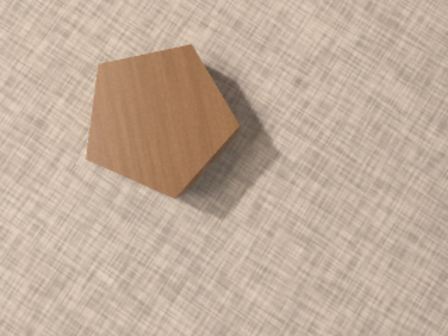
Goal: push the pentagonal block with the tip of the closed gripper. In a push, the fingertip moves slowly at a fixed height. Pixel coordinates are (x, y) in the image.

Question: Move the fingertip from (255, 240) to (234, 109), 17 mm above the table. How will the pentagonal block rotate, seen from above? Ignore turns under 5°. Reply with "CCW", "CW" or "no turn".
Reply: CCW
